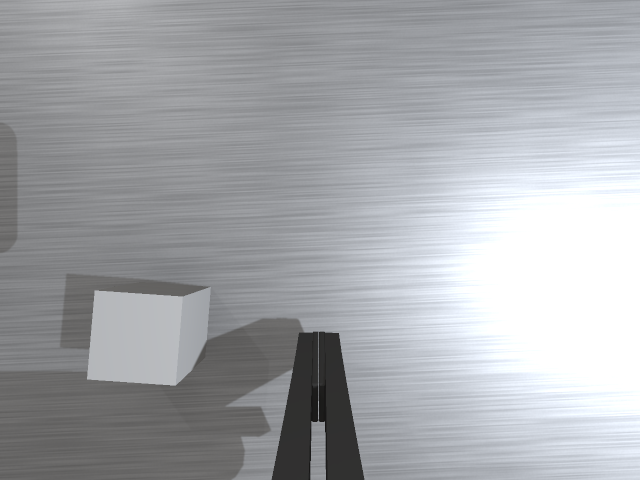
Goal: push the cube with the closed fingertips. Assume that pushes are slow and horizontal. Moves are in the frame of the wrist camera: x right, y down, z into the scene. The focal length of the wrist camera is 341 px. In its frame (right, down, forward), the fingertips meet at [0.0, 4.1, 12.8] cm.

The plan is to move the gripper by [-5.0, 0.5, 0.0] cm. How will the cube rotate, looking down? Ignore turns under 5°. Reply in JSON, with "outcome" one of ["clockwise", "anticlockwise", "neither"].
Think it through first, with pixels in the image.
The push goes from [318, 348] to [184, 361].
In the image, it goes mostly left.
The center of mass is at [156, 327].
The push's line passes below the center of mass.
Pushing left, below the center of mass, turns it clockwise.
Answer: {"outcome": "clockwise"}

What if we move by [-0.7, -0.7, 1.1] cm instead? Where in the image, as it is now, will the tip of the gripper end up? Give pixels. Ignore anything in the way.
[300, 322]

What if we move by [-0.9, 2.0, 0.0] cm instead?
[293, 400]
